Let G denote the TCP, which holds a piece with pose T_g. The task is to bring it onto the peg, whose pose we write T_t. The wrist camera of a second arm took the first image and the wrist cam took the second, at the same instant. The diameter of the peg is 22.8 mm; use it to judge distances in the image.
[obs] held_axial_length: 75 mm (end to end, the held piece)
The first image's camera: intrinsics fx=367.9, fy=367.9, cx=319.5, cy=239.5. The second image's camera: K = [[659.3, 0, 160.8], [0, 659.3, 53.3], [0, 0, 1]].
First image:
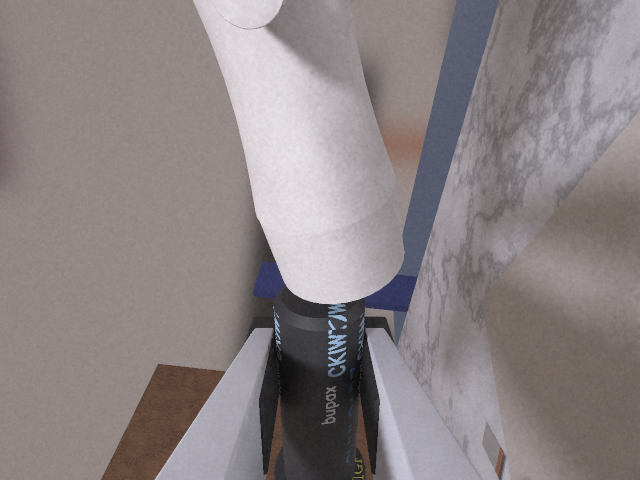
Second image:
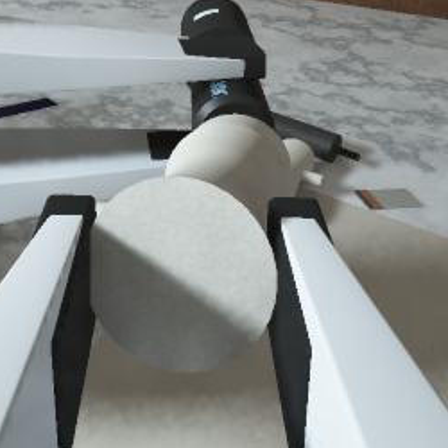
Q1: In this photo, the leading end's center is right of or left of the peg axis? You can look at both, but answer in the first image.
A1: right
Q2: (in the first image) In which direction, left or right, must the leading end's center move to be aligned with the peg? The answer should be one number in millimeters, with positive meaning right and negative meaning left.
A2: -5
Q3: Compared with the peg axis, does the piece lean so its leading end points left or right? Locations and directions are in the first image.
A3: right
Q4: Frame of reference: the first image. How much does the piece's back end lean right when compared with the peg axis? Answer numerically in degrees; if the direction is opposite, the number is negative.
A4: -13
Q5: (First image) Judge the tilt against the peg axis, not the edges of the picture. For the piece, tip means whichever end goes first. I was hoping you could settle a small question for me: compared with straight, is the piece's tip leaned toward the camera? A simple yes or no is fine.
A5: No
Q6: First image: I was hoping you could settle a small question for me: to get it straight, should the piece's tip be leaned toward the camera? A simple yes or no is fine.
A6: Yes
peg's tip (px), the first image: x=319, y=294
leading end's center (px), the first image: x=341, y=258
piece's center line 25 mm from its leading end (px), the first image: x=316, y=162
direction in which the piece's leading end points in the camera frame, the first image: [0.23, 0.78, 0.58]
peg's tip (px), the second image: x=234, y=135
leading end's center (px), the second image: x=235, y=169
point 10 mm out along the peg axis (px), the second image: x=237, y=150
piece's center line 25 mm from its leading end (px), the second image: x=222, y=192
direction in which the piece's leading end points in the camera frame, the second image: [0.22, -0.03, 0.97]
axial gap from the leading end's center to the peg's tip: 10 mm
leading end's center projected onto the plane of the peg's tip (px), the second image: x=232, y=152
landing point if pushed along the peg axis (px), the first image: x=340, y=295
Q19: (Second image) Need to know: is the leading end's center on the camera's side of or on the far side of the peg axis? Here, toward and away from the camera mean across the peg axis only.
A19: far side
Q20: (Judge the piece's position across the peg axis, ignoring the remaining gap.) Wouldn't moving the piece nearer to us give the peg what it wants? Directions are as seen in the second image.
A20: Yes
